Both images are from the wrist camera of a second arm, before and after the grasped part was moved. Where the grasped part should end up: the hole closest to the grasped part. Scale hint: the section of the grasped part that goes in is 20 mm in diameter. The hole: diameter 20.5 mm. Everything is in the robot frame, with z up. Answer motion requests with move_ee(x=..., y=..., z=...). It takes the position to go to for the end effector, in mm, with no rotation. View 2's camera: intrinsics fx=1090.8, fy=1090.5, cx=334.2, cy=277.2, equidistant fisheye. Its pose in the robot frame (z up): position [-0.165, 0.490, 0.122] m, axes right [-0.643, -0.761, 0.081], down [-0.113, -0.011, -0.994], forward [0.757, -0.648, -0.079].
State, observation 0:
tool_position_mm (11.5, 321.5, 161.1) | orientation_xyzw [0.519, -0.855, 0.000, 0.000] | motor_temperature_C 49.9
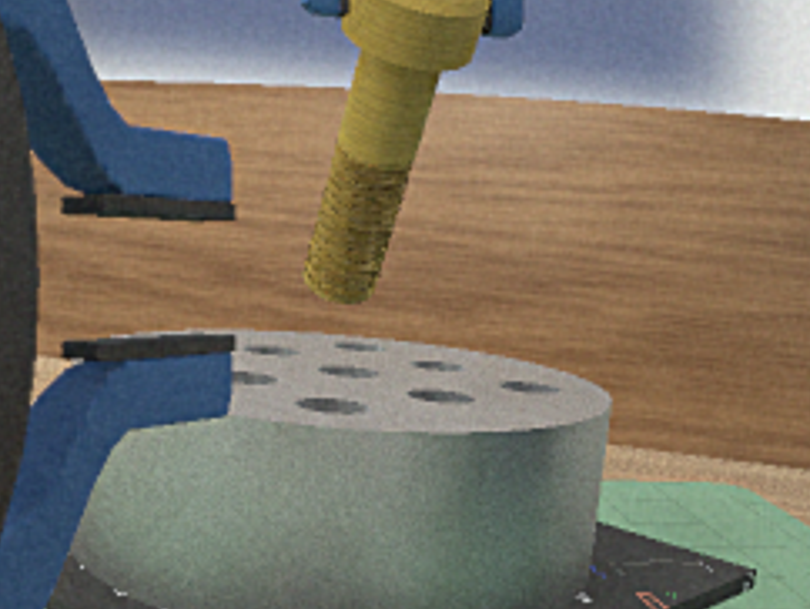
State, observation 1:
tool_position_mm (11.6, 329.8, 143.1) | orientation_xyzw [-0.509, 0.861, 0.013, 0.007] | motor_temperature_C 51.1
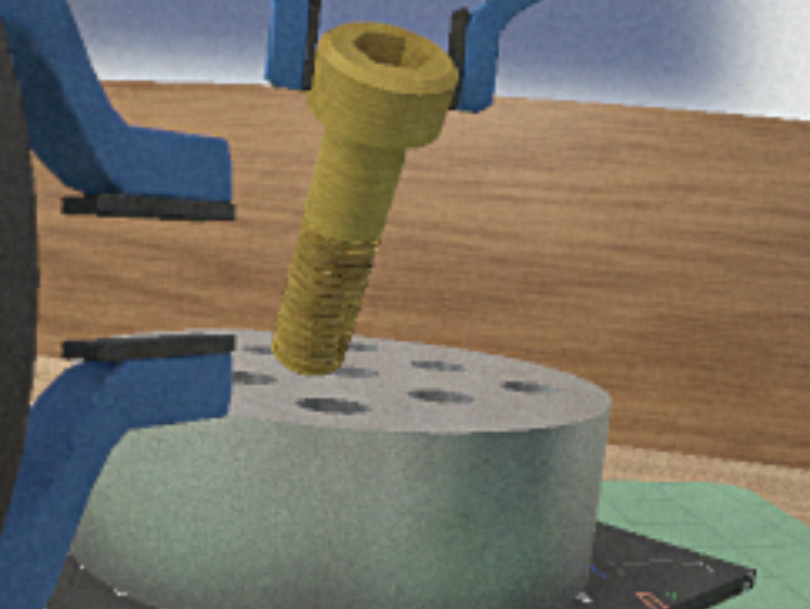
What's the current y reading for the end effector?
329.8 mm
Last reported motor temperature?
51.1 C
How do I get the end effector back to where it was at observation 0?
move_ee(x=11.5, y=321.5, z=161.1)
